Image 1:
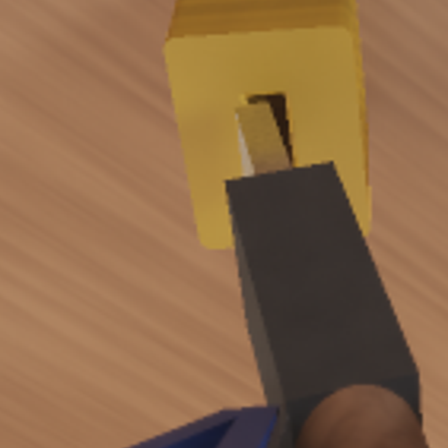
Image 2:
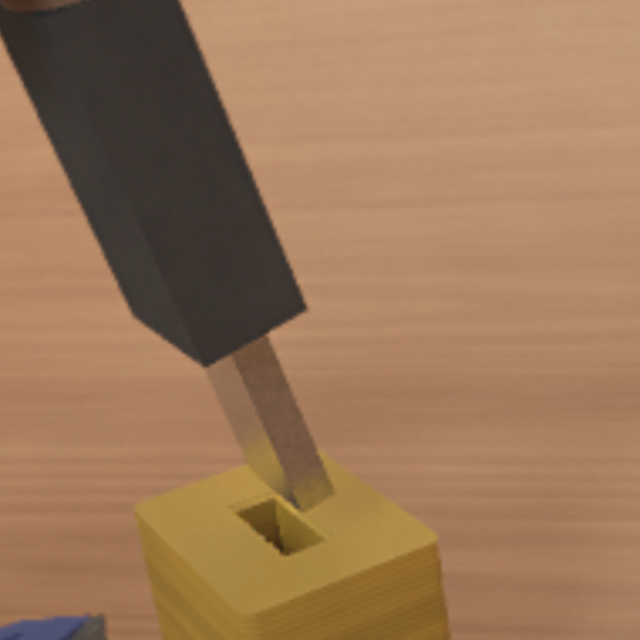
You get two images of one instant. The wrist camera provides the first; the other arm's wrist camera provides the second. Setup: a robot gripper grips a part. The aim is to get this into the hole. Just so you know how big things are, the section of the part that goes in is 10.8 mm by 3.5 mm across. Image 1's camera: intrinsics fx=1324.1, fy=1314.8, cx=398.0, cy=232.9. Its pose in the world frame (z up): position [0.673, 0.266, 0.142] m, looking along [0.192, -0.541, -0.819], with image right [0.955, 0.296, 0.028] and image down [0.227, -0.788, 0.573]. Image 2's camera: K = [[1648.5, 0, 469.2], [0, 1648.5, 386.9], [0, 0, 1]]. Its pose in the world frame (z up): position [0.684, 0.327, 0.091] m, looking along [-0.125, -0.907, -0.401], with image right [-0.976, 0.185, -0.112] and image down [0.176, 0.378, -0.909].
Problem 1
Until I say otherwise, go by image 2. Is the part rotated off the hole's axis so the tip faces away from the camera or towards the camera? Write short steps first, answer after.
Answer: If it were straight, the part would be seen about 64° from end-on
It's seen about 61° from end-on
Its back end leans 64 - 61 = 3° towards the camera, so its tip points away from the camera
=> Away
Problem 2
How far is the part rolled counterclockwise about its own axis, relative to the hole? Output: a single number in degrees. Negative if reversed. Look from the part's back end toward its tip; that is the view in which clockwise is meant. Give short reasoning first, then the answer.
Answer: Across its tip, its midline runs from (278, 493) to (309, 475)
Matched to the hole, that would run from (278, 494) to (309, 475)
So it's rolled about 1° clockwise
=> -1
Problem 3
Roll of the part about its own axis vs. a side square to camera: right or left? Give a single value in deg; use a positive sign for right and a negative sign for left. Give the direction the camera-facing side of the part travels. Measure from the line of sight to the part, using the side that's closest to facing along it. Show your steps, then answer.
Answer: Across its tip, its midline runs from (278, 493) to (309, 475)
Square to the camera, that would run from (276, 492) to (310, 476)
So it's rolled about 14° right
=> +14
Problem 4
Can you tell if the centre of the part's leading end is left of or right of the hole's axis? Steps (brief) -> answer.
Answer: Tip at (293, 484), hole at (279, 521)
Gap along the axis ≈ 4.2 mm
Pushed straight in, it lands at (301, 526)
Its miss has a component of 20.3 px right
Scale that way ≈ 11.2 px/mm
Offset = 20.3 / 11.2 = 1.8 mm
=> Right
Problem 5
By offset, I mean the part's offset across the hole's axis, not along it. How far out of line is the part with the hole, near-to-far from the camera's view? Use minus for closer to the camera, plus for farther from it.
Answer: -1.6 mm
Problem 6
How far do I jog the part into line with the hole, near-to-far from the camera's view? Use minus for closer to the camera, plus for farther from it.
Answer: +1.6 mm
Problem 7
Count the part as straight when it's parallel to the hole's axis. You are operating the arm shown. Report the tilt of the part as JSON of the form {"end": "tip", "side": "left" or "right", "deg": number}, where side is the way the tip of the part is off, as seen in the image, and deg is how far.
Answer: {"end": "tip", "side": "right", "deg": 12}
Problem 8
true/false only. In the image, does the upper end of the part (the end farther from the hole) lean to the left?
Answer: true
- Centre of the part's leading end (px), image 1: (256, 147)
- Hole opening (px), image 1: (271, 143)
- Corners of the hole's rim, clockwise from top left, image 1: (245, 98), (284, 95), (296, 186), (259, 189)
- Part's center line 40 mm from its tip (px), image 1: (339, 405)
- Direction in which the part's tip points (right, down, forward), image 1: [-0.25, -0.56, 0.79]
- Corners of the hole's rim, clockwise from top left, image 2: (233, 507), (272, 493), (327, 536), (286, 552)
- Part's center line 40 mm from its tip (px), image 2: (108, 70)
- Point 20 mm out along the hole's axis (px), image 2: (242, 316)
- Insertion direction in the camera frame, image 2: [0.11, 0.91, 0.40]
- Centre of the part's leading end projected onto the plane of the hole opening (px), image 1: (258, 126)
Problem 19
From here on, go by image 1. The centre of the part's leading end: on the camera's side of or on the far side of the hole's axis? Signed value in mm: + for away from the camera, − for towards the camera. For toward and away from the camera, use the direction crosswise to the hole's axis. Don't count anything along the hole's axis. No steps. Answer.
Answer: -1.9
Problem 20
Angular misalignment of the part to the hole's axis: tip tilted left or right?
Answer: Left
